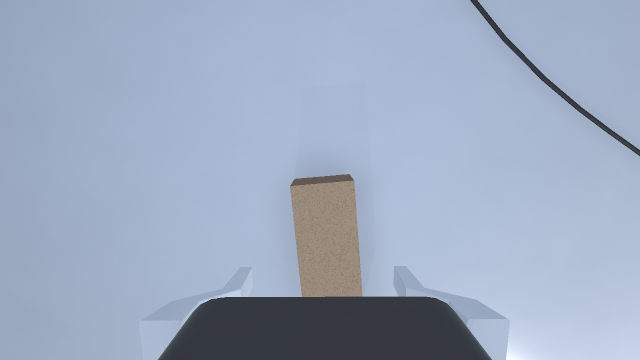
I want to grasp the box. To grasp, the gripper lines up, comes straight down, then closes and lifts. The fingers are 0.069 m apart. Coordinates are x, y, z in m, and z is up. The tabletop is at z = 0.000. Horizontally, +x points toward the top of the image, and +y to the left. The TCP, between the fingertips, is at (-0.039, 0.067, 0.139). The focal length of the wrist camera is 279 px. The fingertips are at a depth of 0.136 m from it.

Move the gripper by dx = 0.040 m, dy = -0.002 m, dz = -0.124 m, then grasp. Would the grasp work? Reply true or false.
false

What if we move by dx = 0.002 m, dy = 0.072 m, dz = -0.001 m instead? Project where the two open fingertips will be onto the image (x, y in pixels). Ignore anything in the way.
(106, 272) and (245, 271)

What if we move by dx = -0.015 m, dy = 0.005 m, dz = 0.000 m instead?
(243, 304) and (382, 303)

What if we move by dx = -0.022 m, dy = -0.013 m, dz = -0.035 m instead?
(288, 282) and (398, 281)

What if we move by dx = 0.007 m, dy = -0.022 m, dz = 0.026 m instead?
(292, 295) and (469, 294)

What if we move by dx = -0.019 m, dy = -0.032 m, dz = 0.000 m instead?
(317, 313) and (456, 313)

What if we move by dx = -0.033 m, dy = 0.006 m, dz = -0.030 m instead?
(257, 302) and (370, 302)

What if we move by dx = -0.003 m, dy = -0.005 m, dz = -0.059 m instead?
(281, 238) and (379, 237)

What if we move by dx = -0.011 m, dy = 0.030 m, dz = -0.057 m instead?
(229, 250) and (328, 249)
